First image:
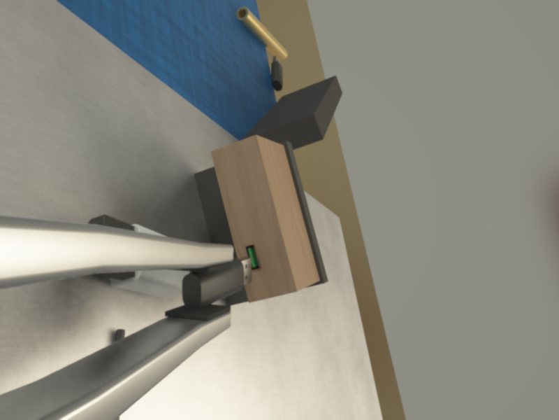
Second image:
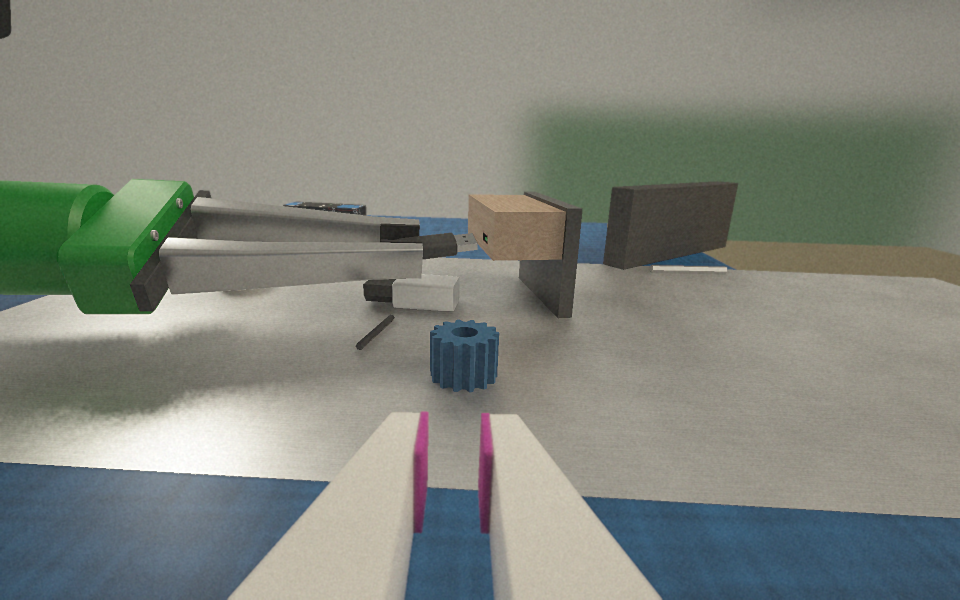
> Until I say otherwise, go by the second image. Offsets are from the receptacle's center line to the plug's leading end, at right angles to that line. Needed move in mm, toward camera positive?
-5 mm
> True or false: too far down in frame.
True
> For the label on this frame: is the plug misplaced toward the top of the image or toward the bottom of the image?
Bottom
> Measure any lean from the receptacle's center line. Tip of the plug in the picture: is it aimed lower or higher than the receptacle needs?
higher
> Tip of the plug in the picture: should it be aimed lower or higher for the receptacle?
lower
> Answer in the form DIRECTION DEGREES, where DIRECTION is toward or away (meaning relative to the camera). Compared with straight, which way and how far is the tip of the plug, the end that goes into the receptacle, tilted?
away 2
